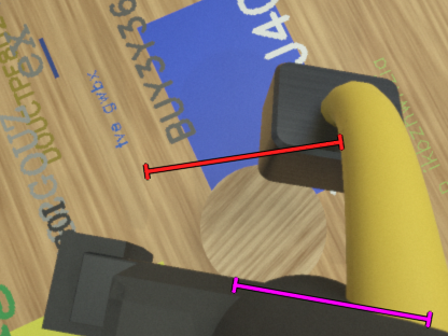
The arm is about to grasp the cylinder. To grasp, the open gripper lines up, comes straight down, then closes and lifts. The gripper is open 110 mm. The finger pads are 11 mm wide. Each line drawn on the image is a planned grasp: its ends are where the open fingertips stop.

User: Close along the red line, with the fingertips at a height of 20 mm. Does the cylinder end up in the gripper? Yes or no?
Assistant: No
